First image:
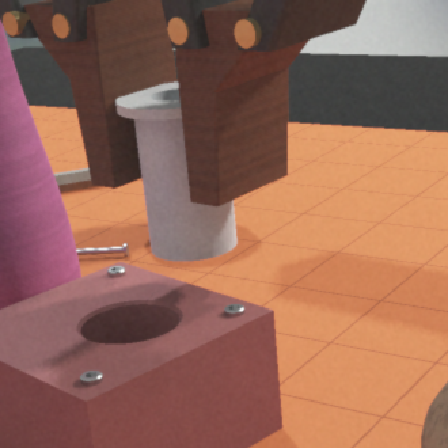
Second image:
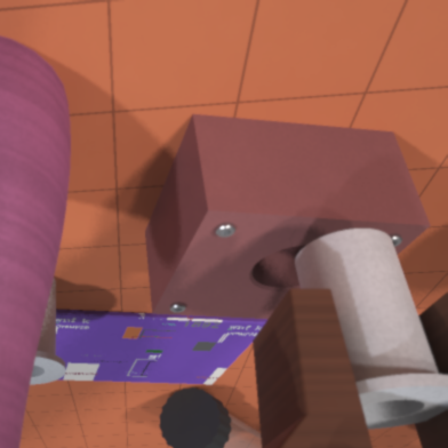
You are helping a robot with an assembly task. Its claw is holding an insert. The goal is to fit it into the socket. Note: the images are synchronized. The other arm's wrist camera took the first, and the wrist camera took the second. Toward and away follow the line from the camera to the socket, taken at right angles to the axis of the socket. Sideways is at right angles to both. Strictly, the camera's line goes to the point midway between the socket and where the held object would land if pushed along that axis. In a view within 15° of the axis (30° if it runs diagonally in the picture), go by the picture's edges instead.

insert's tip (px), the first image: (194, 245)
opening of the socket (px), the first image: (129, 321)
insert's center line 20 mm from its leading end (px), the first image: (183, 151)
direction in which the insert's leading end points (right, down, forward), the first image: [0.09, 0.89, 0.44]
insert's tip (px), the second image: (342, 254)
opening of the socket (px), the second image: (295, 269)
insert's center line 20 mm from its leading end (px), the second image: (369, 348)
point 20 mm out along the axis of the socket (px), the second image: (314, 347)
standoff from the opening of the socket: 8.9 mm
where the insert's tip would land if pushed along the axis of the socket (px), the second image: (331, 217)
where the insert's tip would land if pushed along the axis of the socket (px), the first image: (198, 285)
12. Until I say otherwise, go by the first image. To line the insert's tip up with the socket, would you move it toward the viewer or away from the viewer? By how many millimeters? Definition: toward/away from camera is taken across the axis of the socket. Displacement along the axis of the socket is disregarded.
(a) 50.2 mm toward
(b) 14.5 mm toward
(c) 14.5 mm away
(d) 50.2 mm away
b
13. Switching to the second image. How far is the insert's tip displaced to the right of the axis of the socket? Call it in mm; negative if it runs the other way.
9.8
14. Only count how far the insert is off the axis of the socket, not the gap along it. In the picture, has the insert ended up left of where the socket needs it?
No
